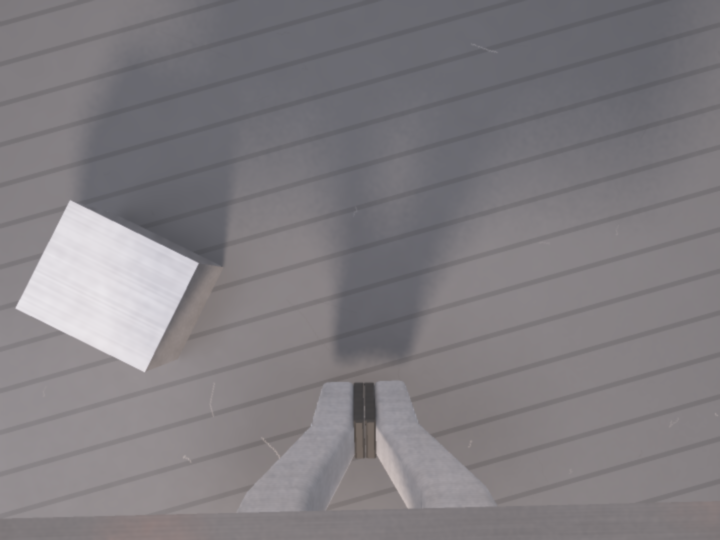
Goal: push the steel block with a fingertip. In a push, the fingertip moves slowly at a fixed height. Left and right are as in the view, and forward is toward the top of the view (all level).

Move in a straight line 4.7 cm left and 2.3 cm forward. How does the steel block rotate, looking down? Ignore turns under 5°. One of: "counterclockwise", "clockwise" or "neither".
neither

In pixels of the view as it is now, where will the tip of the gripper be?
[175, 307]

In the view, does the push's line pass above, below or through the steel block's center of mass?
Through it
